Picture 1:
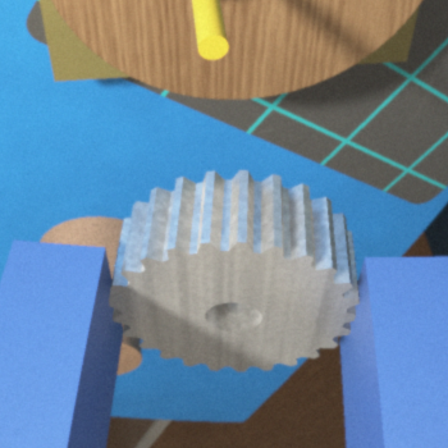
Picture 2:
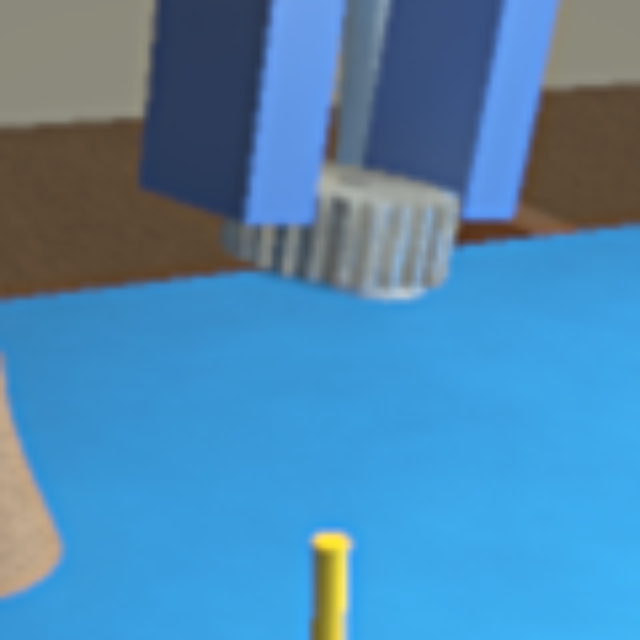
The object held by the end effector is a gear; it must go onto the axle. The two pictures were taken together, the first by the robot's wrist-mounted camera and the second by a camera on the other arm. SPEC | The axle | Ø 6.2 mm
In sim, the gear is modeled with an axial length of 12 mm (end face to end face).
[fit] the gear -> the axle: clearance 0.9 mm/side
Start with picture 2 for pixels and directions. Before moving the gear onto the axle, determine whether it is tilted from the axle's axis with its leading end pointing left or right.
left
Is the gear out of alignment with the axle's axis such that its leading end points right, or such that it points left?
left
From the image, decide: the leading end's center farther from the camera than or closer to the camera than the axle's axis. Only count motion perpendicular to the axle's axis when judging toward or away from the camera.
farther
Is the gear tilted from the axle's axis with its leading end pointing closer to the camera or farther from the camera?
closer
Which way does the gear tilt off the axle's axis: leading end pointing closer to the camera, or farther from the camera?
closer
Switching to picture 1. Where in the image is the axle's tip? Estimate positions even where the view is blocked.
[213, 47]
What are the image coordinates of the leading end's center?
[236, 250]
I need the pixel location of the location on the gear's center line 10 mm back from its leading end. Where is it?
[234, 305]
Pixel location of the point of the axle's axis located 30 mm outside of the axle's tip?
[230, 155]
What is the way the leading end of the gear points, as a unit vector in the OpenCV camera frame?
[0.05, -0.63, 0.77]
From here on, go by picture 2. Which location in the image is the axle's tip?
[330, 540]
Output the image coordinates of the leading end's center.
[333, 260]
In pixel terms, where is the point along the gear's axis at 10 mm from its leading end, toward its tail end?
[343, 194]
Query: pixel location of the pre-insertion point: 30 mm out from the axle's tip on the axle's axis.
[336, 374]
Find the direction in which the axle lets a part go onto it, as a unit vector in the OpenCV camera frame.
[-0.03, 0.84, 0.55]
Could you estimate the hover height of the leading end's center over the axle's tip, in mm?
48 mm
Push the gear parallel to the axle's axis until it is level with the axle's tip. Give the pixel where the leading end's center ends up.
[323, 533]
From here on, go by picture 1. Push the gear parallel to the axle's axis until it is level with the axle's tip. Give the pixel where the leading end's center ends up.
[208, 58]
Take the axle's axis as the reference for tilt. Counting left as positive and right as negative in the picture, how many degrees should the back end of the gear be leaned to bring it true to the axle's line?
-8°
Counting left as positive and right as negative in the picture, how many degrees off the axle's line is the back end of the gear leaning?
8°
